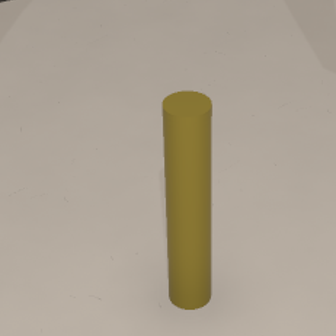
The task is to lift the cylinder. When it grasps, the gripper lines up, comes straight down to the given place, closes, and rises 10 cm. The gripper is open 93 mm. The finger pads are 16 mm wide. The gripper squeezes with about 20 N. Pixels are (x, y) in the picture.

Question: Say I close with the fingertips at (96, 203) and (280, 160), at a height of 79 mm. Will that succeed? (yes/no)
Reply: yes
